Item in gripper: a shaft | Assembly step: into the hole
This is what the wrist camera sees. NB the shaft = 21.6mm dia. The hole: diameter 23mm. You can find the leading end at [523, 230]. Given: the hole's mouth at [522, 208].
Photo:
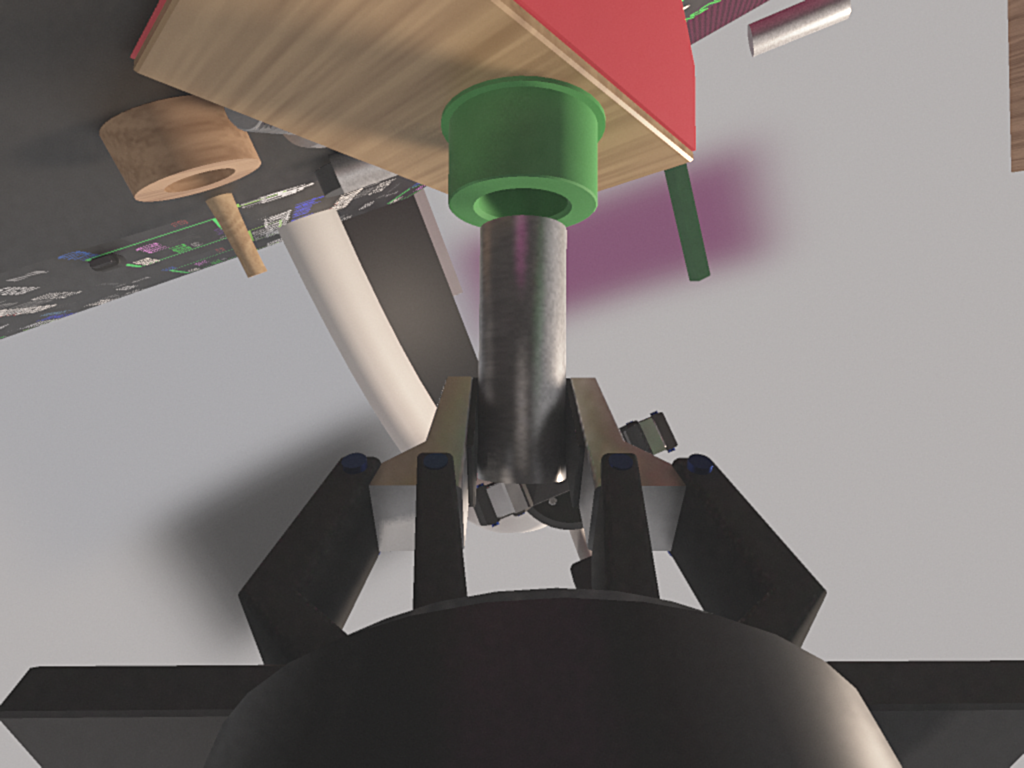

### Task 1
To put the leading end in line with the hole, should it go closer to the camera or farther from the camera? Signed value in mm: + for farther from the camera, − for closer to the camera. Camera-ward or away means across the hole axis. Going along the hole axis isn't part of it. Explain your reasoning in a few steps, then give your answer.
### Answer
Leading end at [523, 230], hole at [522, 208]
Gap along the axis ≈ 6.6 mm
Pushed straight in, it lands at [523, 204]
Its miss has a component of 3.6 px closer to the camera
Scale that way ≈ 1.51 px/mm
Offset = 3.6 / 1.51 = 2.4 mm
Final answer: 2.4

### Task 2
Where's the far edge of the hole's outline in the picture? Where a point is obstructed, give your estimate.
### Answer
[522, 224]

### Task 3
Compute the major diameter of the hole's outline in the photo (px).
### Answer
90 px

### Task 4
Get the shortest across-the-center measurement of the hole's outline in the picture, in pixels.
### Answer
34 px

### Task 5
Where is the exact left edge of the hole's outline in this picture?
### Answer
[477, 208]

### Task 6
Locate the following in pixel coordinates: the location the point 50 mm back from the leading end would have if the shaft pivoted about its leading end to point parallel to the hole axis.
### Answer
[522, 430]

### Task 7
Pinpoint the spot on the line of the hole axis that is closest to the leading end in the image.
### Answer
[522, 234]

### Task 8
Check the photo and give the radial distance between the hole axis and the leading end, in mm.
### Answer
2.4 mm
